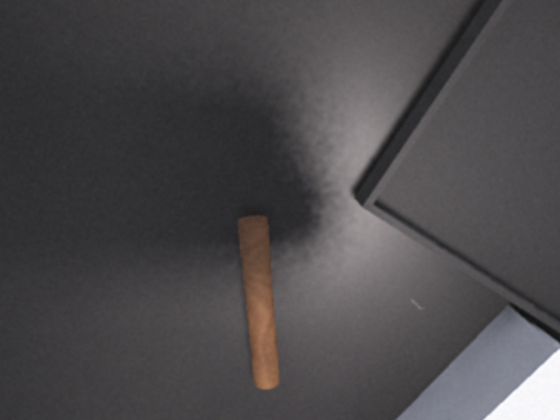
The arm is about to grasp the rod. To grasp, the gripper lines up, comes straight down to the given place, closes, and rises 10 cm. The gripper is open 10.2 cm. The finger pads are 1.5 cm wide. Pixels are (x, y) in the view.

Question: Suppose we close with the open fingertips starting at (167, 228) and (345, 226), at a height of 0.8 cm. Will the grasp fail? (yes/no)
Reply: no
